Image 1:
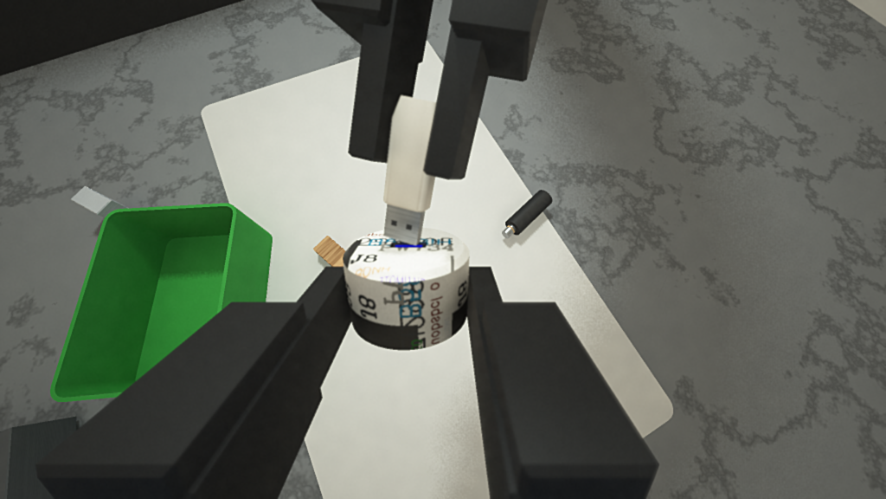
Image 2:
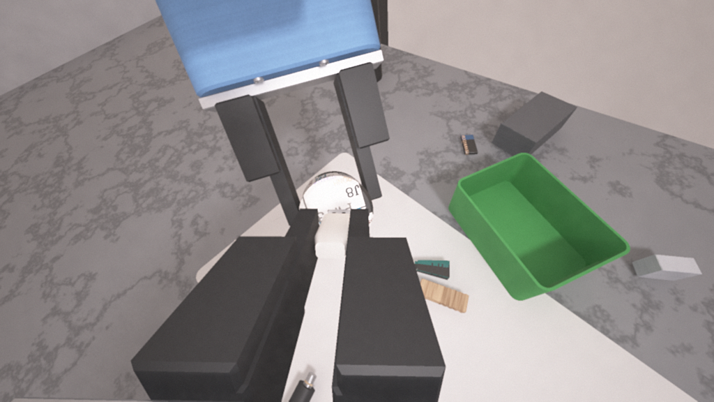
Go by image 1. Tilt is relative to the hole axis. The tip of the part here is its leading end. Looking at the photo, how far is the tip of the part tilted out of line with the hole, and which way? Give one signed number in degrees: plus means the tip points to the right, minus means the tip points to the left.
-11°
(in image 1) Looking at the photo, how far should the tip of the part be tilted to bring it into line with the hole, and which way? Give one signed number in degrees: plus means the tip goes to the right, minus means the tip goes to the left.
11°
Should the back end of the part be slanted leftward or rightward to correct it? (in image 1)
It should be slanted leftward.
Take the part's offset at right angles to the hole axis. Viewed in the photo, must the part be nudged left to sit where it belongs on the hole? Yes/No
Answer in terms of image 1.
No
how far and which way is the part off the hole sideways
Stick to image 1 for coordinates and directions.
2 mm left
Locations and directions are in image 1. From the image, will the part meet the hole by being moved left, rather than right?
No
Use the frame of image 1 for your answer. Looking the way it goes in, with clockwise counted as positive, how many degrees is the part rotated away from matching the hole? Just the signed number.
+16
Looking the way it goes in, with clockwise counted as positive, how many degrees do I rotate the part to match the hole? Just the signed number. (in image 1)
-16
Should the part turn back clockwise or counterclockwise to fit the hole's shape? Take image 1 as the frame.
counterclockwise
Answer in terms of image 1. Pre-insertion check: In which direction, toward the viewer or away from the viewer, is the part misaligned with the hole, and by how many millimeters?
Toward the viewer, 2 mm
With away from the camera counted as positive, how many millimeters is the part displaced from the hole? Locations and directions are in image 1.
-2 mm
